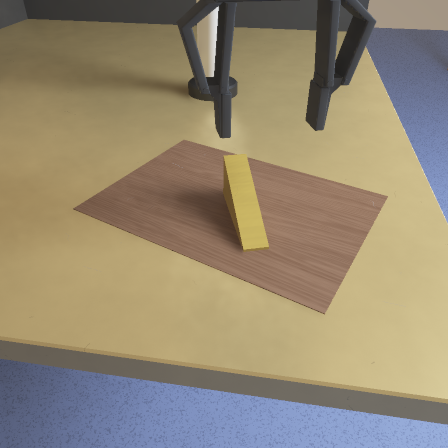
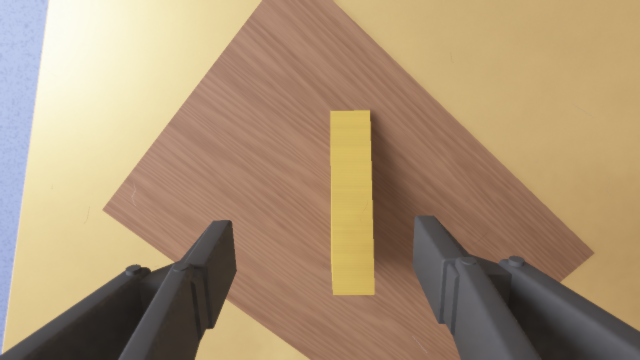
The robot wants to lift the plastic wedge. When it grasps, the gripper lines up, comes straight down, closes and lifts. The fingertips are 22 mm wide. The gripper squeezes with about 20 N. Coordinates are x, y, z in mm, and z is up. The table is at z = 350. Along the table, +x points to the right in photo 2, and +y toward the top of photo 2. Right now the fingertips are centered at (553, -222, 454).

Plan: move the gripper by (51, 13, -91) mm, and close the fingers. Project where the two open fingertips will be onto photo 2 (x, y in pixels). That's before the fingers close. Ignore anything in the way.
(341, 165) and (460, 162)

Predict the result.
A finger hits the plastic wedge on the way in.
